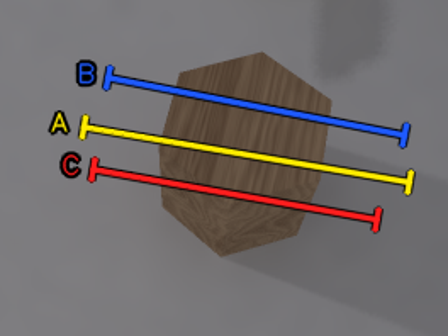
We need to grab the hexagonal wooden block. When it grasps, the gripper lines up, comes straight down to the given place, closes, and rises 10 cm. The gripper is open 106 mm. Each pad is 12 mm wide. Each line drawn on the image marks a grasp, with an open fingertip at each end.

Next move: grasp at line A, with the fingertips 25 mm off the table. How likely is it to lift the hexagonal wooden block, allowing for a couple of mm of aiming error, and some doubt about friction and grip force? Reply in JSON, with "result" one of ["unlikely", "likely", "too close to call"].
{"result": "likely"}
